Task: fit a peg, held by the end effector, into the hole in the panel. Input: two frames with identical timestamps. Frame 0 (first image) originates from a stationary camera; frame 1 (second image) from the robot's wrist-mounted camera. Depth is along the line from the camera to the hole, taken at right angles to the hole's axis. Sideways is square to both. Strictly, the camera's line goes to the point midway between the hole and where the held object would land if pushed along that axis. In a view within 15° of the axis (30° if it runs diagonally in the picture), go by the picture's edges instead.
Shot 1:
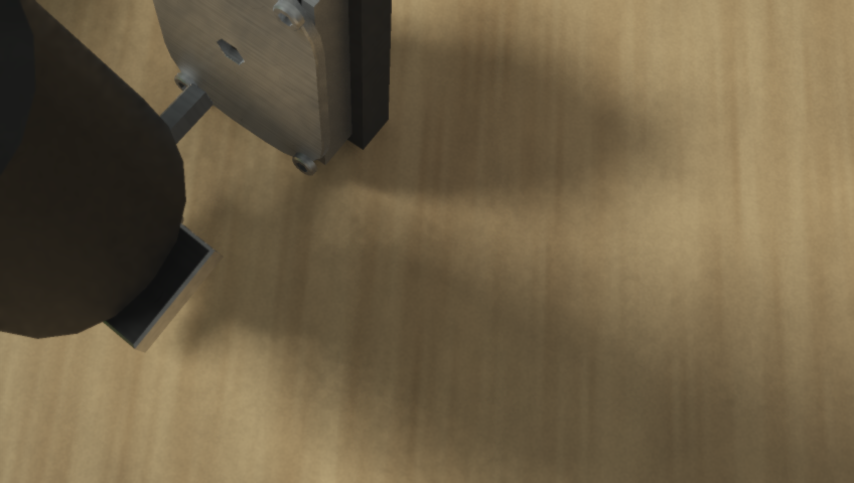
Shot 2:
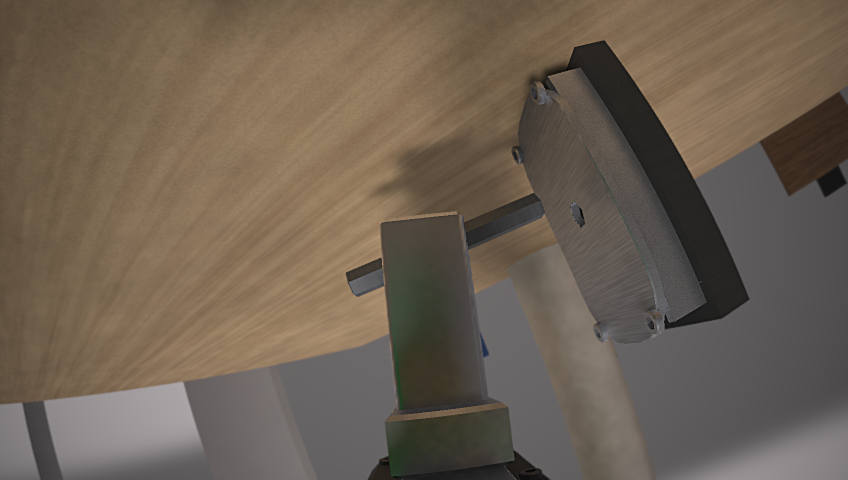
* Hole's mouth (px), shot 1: (230,51)
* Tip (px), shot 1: (201,94)
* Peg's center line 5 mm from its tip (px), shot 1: (186,110)
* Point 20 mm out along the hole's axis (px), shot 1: (170,116)
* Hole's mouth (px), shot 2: (577,214)
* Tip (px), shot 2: (538,204)
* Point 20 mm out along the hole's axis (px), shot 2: (514,240)
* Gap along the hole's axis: 9.7 mm
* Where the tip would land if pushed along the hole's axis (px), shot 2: (568,193)
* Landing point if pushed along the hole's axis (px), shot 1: (229,64)
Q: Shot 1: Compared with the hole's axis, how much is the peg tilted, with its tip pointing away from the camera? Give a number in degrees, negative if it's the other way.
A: 2
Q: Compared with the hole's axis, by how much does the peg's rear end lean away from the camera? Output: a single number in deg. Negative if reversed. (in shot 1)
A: -2
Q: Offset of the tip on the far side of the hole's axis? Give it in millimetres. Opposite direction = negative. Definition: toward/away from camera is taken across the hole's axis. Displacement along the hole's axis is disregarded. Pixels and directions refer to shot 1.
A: 6.3
